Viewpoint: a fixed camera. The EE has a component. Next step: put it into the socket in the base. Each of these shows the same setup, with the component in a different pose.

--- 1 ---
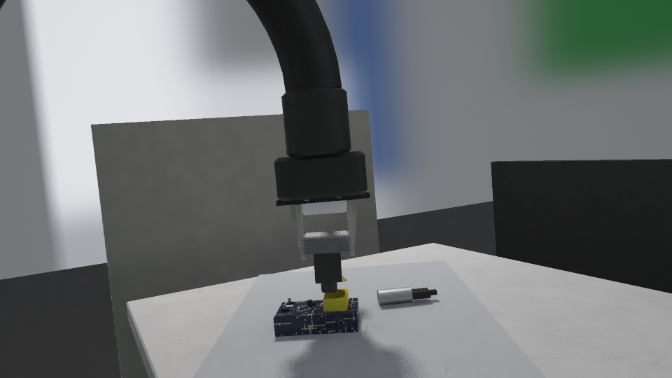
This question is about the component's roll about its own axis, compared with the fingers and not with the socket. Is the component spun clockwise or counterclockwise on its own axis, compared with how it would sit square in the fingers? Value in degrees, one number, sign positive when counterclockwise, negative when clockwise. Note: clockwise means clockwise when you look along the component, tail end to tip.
-1.0

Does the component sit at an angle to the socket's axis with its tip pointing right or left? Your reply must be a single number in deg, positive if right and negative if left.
-1.6

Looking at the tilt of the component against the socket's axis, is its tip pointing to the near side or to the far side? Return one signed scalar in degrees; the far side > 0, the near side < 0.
-1.6

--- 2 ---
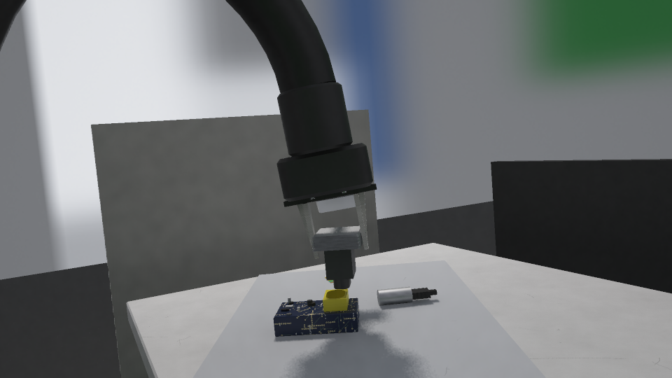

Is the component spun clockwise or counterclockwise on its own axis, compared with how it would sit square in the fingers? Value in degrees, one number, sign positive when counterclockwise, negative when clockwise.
-2.9

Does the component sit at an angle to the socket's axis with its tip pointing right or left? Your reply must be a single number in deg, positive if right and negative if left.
0.0

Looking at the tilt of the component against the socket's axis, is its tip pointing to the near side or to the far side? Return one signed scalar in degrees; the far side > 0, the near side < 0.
0.0

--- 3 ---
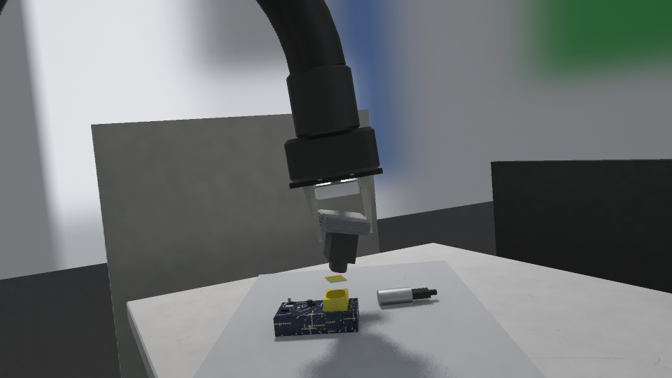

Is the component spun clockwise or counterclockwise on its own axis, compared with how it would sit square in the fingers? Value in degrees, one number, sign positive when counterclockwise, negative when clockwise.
9.0

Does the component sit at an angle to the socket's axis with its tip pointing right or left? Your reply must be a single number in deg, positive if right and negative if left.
-11.5

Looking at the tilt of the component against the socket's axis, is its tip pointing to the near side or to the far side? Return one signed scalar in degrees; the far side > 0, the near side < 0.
1.1

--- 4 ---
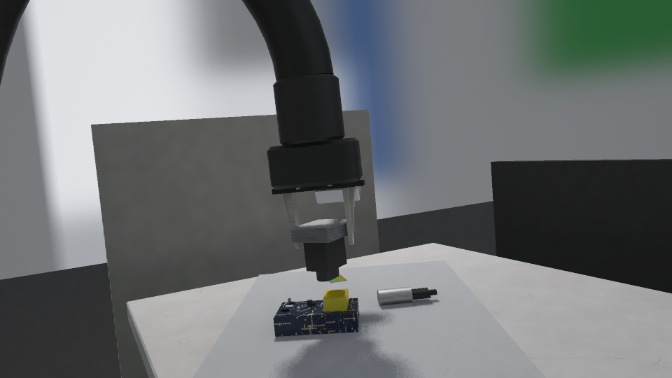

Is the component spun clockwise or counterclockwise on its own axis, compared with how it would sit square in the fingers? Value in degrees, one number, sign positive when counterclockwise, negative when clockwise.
-22.6

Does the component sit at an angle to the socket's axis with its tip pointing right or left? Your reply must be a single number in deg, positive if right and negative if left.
1.6

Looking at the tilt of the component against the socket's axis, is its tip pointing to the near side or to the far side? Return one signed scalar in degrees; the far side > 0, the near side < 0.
0.0

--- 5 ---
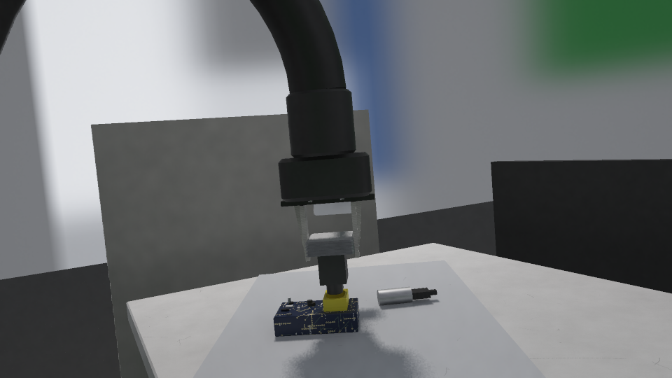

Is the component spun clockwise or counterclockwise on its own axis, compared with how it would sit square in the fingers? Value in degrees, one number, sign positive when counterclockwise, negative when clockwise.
0.0

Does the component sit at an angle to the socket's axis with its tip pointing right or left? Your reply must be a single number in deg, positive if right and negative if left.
0.0

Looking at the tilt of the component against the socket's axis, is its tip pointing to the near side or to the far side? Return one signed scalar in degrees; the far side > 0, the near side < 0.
0.0

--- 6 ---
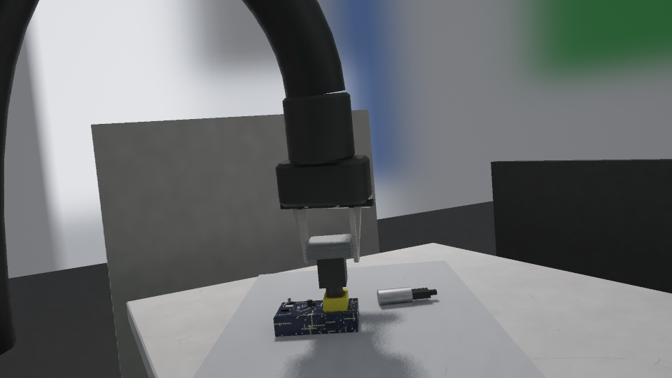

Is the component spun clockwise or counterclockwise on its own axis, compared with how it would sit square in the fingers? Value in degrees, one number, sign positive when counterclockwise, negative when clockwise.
10.5

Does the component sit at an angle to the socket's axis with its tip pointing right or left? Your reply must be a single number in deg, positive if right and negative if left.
0.1

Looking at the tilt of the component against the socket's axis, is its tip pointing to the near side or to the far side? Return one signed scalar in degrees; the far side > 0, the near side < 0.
0.0
